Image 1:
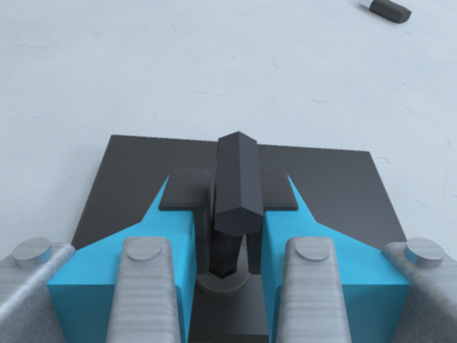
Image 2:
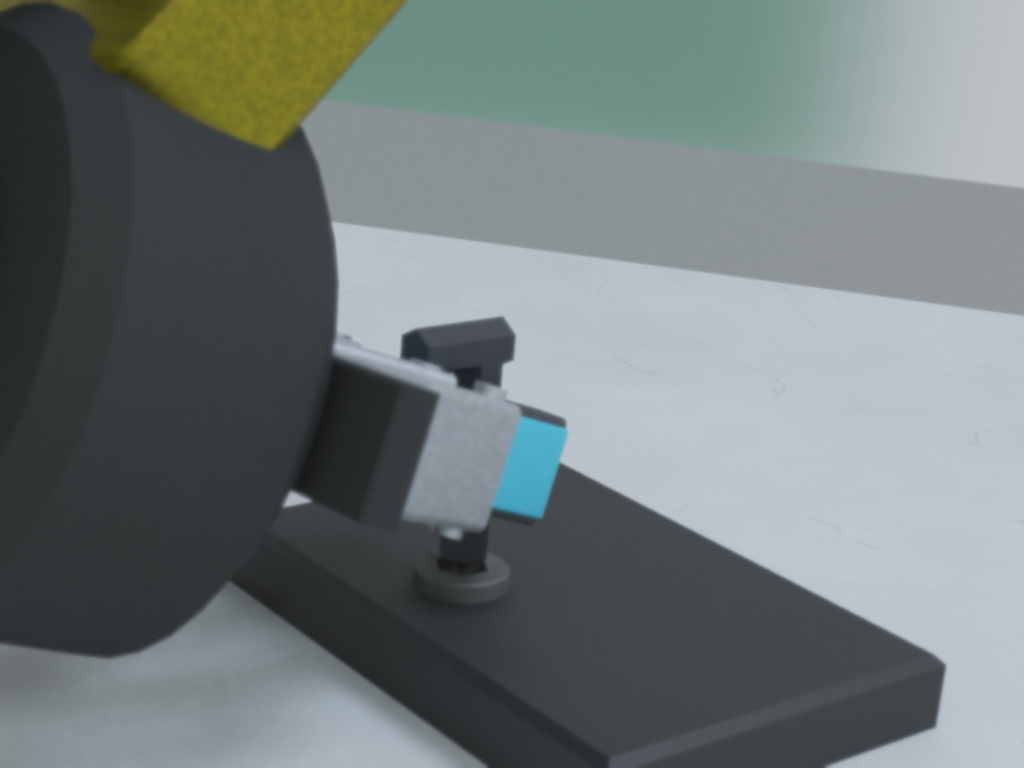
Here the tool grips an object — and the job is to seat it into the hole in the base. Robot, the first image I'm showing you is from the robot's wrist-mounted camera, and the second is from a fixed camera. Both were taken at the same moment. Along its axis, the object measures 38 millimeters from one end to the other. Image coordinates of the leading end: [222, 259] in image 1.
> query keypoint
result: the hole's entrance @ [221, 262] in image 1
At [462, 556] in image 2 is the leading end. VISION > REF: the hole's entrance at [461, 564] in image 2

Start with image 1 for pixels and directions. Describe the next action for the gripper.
It's lined up and straight, so guide it straight in.
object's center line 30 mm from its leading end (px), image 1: [234, 180]
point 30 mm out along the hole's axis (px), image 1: [233, 185]
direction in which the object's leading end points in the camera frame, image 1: [-0.09, 0.68, 0.73]
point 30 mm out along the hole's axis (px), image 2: [476, 381]
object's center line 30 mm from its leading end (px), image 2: [477, 372]
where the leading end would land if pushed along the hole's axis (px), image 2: [461, 564]
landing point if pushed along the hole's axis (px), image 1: [221, 262]
